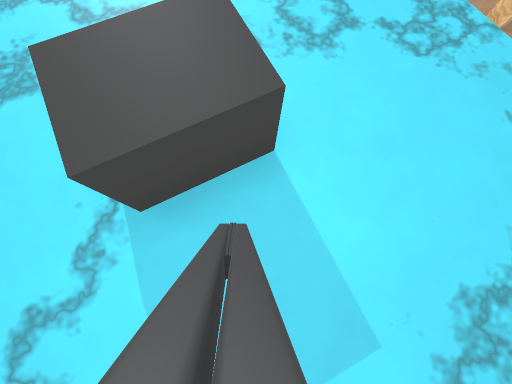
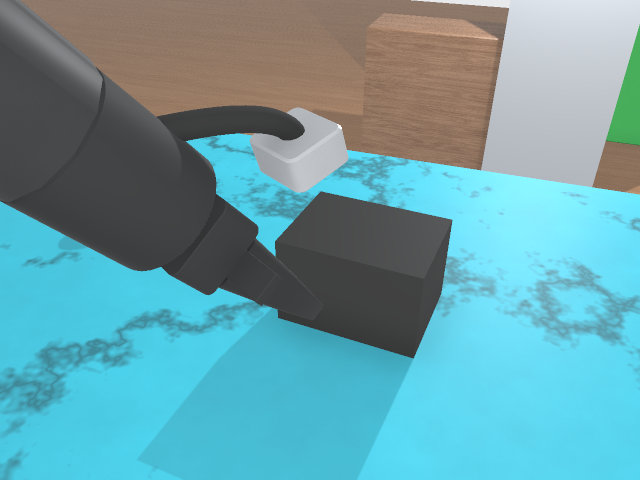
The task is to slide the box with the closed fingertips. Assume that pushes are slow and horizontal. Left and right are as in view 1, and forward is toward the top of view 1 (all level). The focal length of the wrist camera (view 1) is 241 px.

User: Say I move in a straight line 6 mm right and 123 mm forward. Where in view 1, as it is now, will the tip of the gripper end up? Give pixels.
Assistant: (247, 39)

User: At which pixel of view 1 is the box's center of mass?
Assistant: (175, 108)

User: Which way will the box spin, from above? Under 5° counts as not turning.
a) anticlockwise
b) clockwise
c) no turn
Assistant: a

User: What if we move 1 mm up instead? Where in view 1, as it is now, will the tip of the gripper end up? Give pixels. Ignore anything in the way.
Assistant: (233, 233)

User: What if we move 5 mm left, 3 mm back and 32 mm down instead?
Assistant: (230, 244)
